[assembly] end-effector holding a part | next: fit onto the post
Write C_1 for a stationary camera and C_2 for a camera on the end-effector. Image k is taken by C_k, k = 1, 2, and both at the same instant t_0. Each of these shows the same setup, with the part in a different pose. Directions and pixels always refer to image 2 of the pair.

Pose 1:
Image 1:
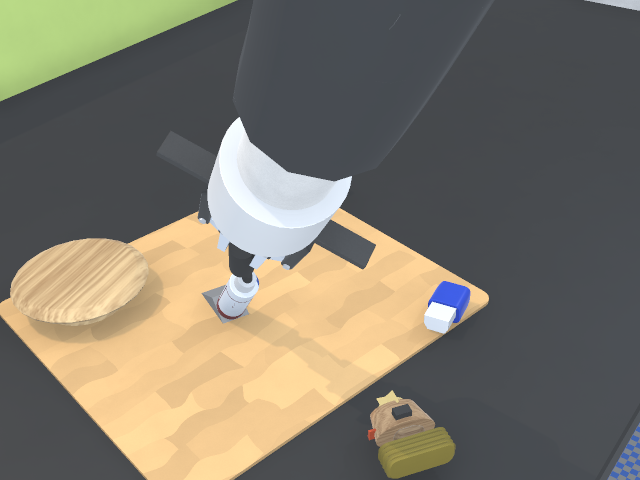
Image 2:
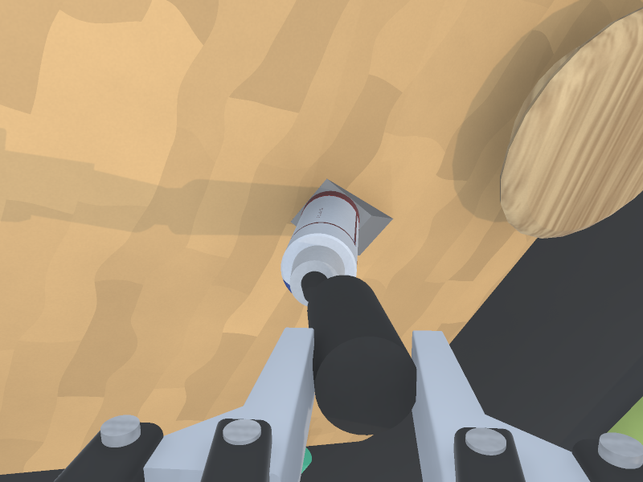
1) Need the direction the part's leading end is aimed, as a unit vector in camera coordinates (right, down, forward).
[-0.05, -0.17, 0.98]

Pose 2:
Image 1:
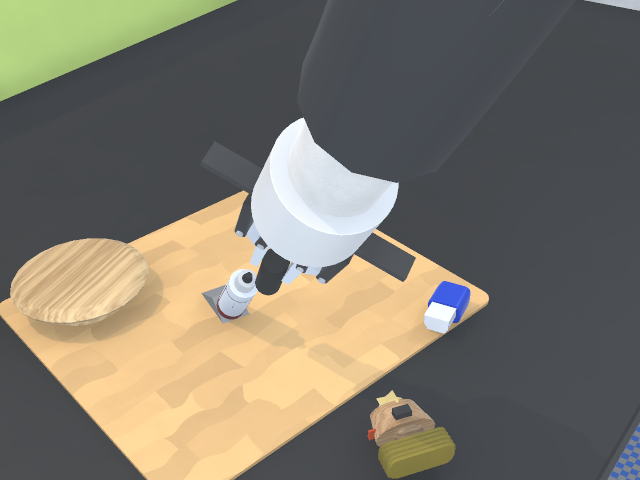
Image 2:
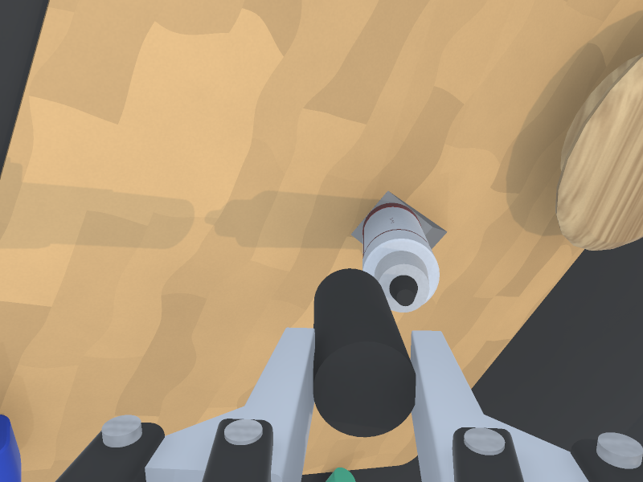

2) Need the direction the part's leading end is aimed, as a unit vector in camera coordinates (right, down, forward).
[-0.01, -0.23, 0.97]

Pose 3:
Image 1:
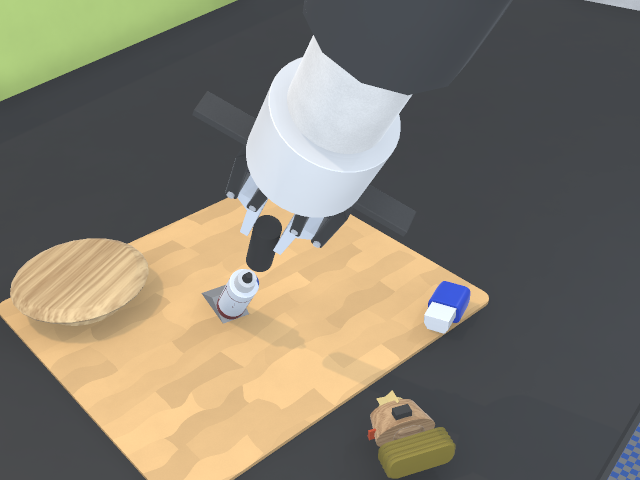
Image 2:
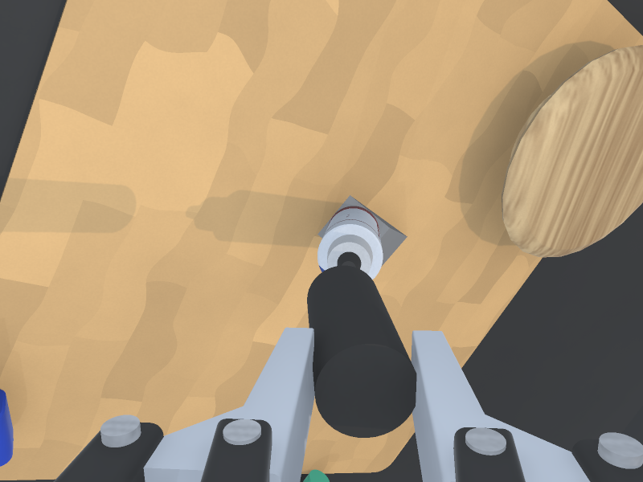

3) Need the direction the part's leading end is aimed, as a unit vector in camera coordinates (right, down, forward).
[-0.06, -0.25, 0.97]
